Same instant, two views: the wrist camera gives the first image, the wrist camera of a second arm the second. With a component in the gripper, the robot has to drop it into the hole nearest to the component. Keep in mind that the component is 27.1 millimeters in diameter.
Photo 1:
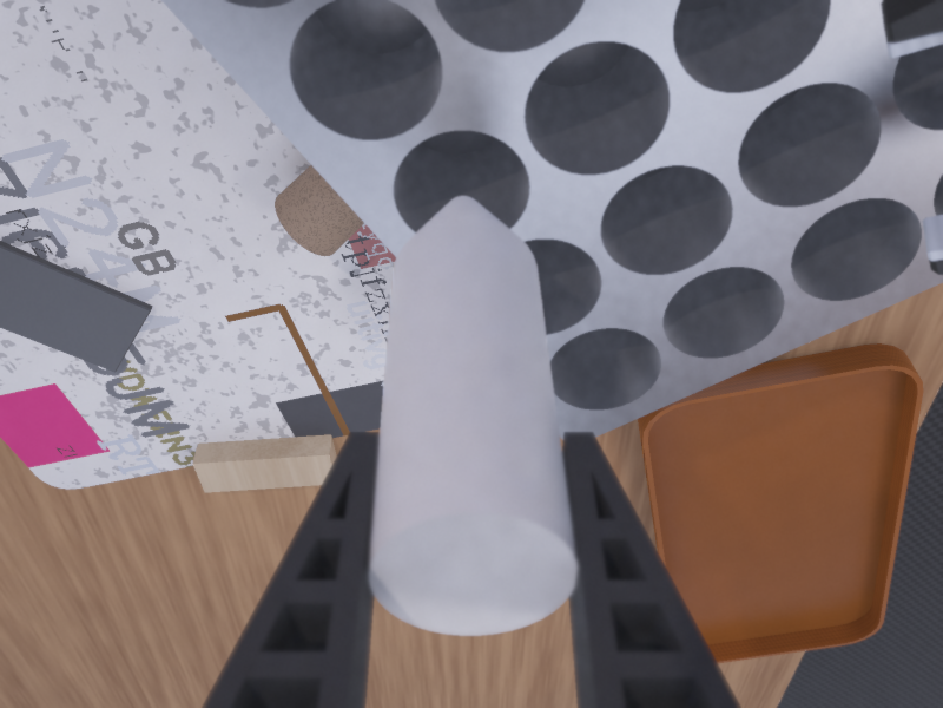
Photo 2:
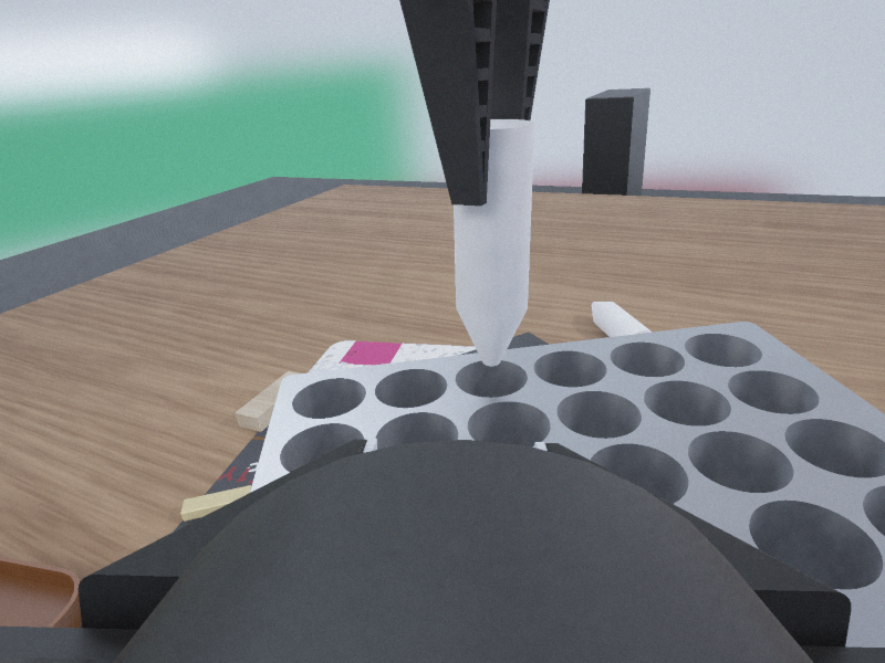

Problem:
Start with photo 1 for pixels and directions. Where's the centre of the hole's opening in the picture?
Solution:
(461, 191)
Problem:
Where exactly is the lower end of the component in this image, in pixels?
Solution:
(463, 210)
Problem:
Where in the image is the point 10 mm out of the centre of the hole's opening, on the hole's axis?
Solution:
(463, 218)
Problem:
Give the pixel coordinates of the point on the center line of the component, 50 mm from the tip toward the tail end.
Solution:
(467, 373)
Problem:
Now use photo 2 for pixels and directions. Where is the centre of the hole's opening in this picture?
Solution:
(491, 377)
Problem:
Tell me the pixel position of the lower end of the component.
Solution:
(491, 361)
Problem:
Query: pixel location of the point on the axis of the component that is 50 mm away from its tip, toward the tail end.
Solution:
(492, 240)
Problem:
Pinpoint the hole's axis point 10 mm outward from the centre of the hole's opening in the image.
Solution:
(490, 356)
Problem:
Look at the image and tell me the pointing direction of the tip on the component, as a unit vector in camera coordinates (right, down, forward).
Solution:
[0.03, 0.89, 0.45]
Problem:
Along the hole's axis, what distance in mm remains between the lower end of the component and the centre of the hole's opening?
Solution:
7 mm
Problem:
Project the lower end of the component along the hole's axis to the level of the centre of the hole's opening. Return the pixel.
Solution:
(491, 377)
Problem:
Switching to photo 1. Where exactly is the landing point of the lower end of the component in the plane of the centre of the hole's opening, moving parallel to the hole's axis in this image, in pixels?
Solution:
(462, 190)
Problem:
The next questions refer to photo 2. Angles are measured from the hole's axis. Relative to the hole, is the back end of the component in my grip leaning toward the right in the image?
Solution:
Yes
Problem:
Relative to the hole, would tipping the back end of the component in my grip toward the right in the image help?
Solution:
No
